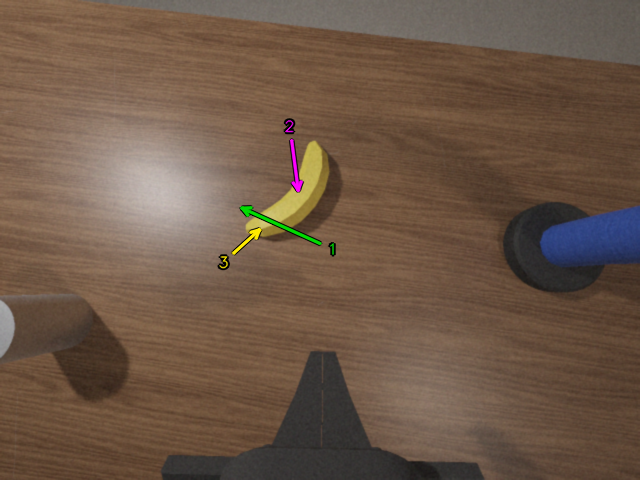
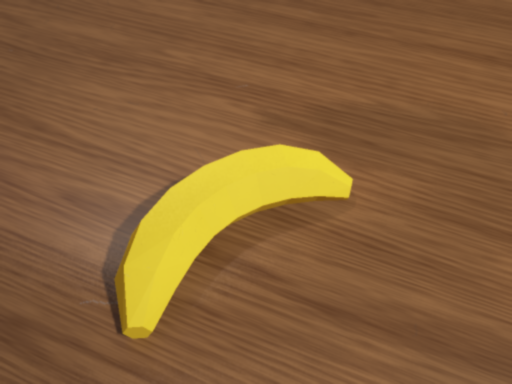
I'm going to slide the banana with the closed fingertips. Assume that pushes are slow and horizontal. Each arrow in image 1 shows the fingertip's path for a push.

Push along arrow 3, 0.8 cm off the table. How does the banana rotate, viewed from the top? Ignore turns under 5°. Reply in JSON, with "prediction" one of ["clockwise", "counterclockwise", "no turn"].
{"prediction": "no turn"}
